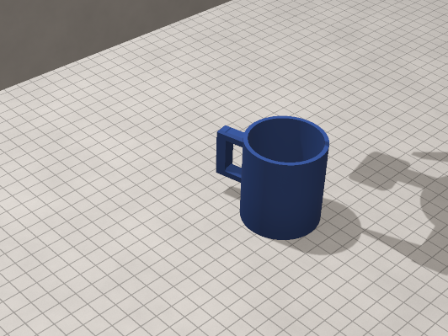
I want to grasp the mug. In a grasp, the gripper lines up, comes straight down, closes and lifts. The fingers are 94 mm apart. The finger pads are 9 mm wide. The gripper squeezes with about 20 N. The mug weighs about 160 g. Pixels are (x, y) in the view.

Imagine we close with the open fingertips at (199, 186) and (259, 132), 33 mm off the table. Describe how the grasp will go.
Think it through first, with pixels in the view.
Way in: clear.
The fingers overlap it by 31 mm from their tips.
Width at the pads: 12 mm
Once gripped, the pads press on it head-on.
Weight: about 160 g
Center of mass: (276, 179), 47 mm horizontally from the middle of where it's gripped
The pads can hold that.
Answer: It's held firmly, and lifts cleanly.
